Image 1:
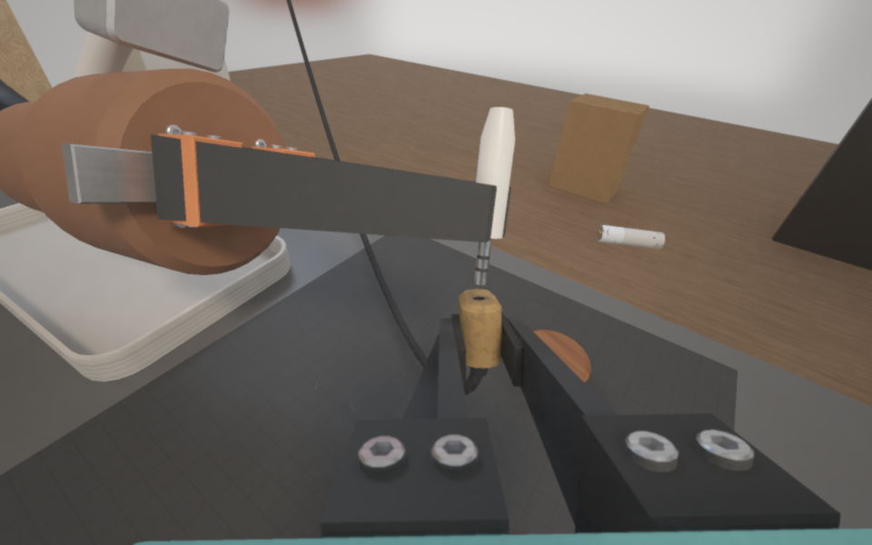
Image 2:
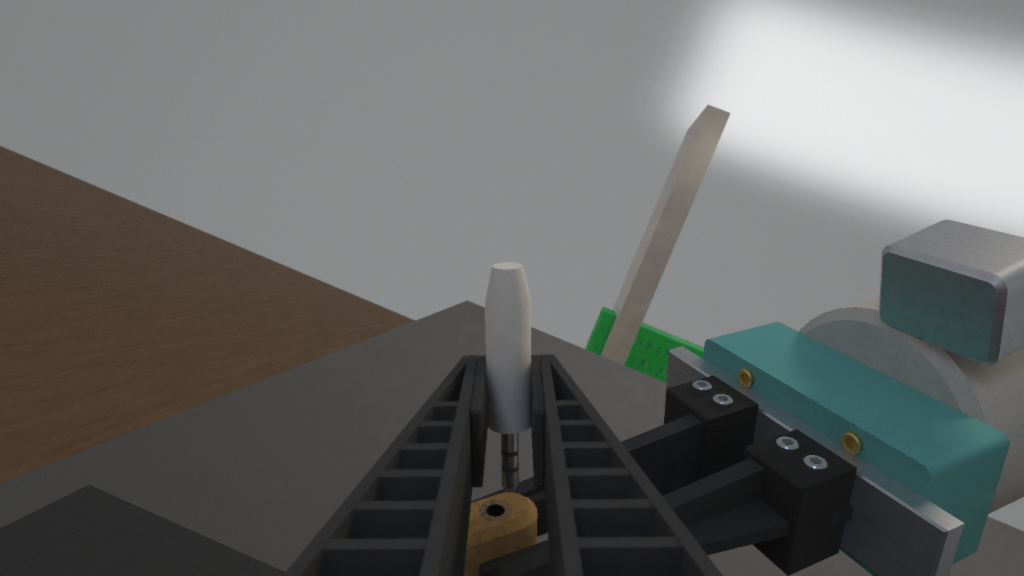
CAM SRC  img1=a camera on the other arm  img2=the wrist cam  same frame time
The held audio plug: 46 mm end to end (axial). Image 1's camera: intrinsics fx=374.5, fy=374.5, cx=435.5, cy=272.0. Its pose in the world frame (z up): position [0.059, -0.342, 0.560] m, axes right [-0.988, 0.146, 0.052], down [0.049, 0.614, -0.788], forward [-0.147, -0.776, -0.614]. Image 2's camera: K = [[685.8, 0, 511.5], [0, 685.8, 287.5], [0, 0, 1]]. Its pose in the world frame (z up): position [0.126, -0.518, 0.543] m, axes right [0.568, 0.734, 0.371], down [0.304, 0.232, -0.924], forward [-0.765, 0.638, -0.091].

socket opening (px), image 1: (479, 298)
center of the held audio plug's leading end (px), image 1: (479, 285)
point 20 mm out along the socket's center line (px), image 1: (479, 229)
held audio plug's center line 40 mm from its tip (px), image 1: (498, 135)
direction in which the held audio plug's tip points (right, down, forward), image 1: [-0.09, 0.97, 0.24]
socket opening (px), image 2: (495, 510)
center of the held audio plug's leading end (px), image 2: (510, 487)
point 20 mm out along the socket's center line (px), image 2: (493, 427)
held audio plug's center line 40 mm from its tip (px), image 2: (507, 297)
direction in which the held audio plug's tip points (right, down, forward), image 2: [0.01, 0.97, 0.26]
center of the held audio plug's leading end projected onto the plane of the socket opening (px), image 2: (510, 506)
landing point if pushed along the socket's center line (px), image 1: (479, 301)
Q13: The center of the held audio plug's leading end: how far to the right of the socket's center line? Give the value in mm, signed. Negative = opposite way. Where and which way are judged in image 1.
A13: 0.3
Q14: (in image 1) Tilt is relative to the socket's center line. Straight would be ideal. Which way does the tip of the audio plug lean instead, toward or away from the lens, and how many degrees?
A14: Away from the lens, 2°
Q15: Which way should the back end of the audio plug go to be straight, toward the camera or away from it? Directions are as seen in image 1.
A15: Away from the camera, by 2°.
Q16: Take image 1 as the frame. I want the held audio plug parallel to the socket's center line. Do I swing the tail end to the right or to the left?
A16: left
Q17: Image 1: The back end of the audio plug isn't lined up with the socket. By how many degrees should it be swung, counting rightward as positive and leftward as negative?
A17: -7°
